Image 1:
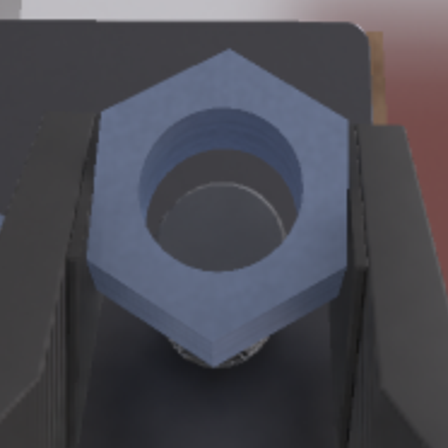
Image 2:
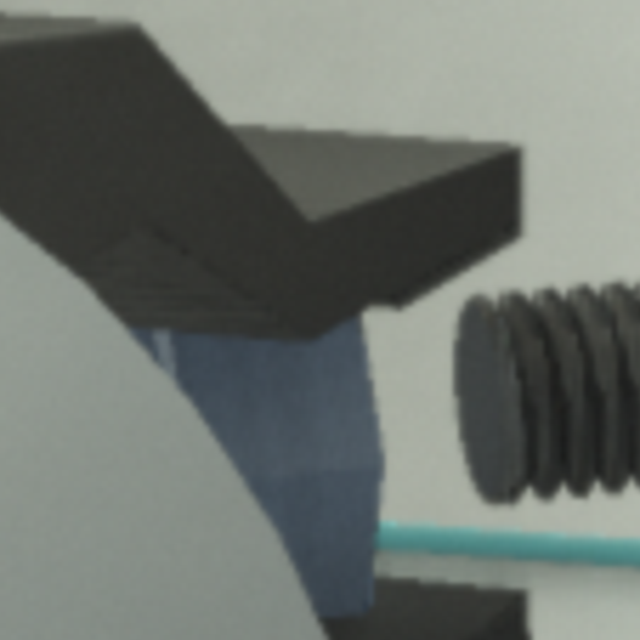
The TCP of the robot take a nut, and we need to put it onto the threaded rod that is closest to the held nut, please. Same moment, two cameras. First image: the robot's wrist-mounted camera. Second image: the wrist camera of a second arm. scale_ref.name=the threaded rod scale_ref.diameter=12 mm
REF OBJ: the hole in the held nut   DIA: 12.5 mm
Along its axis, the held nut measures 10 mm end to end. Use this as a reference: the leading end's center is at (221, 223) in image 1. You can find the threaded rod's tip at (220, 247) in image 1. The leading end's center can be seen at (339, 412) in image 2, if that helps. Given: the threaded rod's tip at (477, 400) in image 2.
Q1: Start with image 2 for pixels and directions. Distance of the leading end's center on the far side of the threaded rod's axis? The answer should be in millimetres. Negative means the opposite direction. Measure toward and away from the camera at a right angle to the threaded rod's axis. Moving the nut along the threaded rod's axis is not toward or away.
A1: 0.0
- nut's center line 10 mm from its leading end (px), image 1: (221, 188)
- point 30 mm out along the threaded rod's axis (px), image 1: (223, 134)
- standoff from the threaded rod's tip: 7.6 mm
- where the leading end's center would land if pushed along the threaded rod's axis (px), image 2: (477, 400)
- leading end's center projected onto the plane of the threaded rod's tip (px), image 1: (221, 247)
